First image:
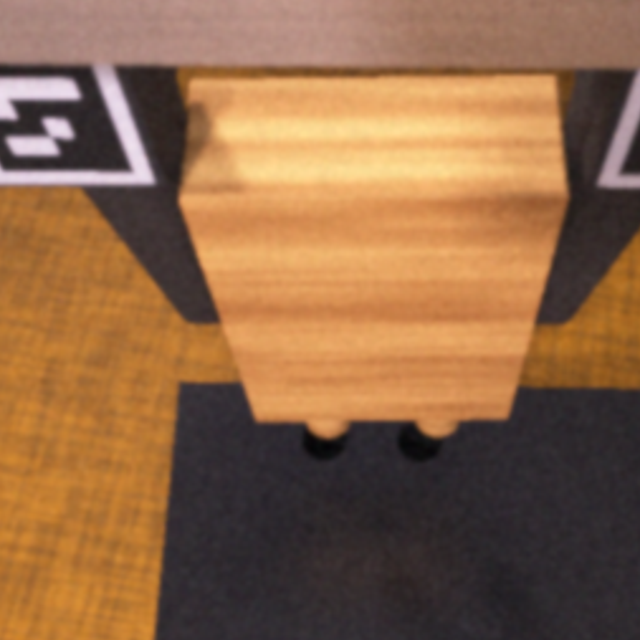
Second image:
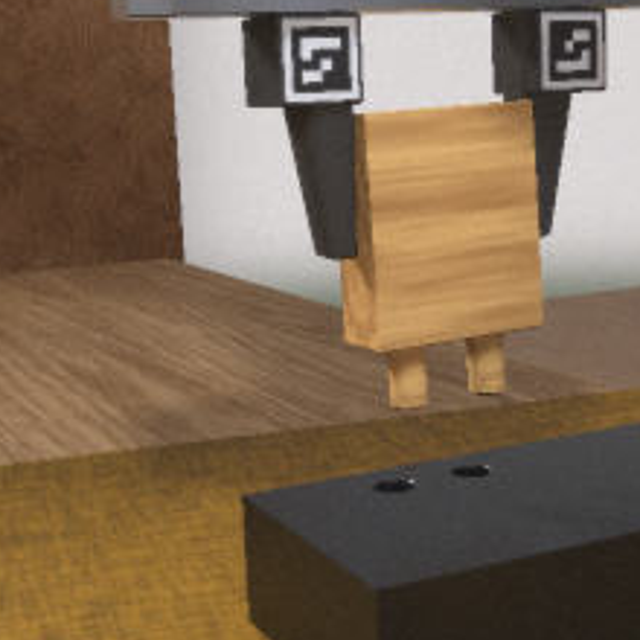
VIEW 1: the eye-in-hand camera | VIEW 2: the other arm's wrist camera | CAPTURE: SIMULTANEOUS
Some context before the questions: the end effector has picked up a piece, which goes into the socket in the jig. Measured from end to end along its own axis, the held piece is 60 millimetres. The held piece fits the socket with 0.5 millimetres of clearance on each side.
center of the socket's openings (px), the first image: [372, 440]
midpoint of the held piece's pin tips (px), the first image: [383, 418]
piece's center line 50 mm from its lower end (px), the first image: [376, 206]
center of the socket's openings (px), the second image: [433, 478]
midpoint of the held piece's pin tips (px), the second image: [449, 398]
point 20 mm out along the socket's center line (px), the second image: [430, 386]
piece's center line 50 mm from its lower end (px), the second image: [433, 157]
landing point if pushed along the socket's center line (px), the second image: [452, 481]
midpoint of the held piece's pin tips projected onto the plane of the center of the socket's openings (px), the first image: [382, 460]
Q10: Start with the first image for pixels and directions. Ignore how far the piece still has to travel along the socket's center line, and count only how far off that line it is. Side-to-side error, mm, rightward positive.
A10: 2.0 mm
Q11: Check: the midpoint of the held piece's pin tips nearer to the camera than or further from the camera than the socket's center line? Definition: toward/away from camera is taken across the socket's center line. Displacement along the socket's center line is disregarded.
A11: nearer
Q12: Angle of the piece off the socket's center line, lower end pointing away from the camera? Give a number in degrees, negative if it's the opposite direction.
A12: -1
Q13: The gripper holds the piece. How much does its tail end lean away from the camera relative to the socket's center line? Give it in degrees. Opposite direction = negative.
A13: +1
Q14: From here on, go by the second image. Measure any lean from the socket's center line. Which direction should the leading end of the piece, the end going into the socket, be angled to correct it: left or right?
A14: left
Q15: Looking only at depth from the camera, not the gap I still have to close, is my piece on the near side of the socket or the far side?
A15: It's on the near side.
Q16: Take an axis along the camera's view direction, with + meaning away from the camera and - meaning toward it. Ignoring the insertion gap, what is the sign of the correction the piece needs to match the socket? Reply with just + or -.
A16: +
